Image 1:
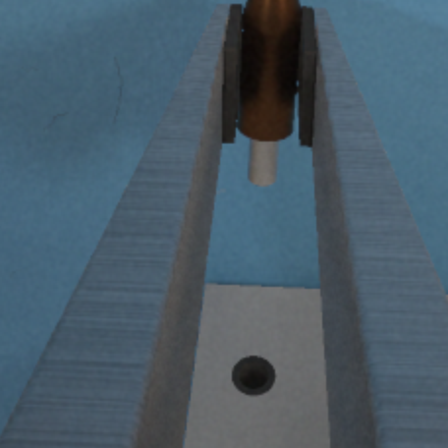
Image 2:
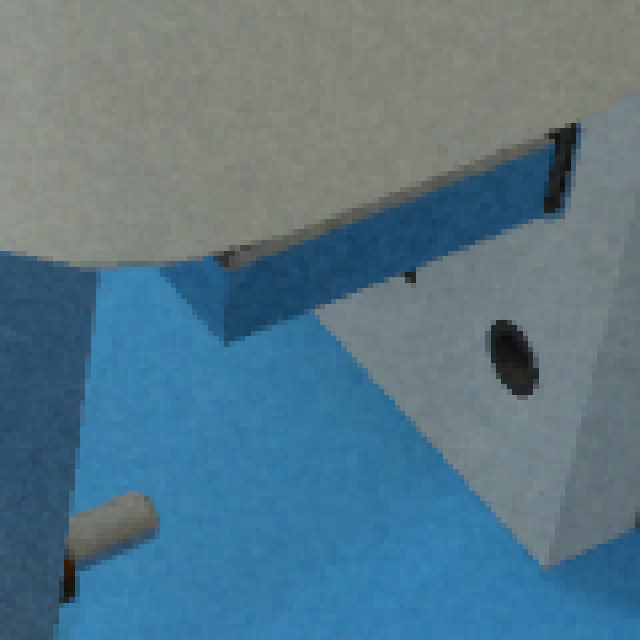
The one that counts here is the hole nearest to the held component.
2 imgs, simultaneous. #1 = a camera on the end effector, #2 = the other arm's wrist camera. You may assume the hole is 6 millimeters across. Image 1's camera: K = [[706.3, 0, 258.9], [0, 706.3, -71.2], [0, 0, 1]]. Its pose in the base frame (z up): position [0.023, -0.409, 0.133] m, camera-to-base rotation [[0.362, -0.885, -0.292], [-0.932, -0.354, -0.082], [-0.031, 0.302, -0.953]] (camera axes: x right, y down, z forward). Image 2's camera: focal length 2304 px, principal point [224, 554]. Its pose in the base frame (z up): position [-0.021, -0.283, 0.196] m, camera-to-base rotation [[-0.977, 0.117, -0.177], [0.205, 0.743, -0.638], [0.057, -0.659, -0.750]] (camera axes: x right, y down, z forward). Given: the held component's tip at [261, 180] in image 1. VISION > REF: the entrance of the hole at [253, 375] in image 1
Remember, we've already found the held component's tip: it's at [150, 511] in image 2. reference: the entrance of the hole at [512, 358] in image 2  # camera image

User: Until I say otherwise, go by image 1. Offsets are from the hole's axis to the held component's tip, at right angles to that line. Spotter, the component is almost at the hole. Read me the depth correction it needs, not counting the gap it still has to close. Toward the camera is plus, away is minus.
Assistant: +1 mm
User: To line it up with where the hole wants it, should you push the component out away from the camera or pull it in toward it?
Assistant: Pull in
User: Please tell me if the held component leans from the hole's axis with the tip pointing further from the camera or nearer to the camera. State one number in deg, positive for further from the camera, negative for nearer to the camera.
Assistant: -4
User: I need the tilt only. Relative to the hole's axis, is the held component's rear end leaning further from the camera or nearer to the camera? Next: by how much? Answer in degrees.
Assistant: 4 deg further
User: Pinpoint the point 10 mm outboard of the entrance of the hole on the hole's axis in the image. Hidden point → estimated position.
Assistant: [254, 336]
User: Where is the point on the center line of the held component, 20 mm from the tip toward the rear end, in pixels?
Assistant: [268, 80]
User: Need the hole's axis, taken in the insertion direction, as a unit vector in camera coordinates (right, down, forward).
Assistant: [-0.03, 0.95, 0.30]
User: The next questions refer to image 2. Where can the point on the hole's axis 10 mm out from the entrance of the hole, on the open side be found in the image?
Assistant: [437, 388]
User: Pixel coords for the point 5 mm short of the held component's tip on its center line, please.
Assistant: [107, 530]
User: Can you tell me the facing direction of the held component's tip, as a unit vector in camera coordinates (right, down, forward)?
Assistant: [0.87, -0.38, 0.32]
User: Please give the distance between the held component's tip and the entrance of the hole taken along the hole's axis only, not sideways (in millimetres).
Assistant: 45
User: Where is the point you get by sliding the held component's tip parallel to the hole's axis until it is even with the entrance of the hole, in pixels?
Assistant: [508, 365]
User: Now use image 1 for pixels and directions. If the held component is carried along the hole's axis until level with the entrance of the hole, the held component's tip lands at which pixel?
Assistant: [255, 369]
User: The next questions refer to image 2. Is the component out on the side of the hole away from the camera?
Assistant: Yes
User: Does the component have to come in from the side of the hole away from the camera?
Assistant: Yes
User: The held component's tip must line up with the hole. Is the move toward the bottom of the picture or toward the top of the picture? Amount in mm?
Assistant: 1 mm up
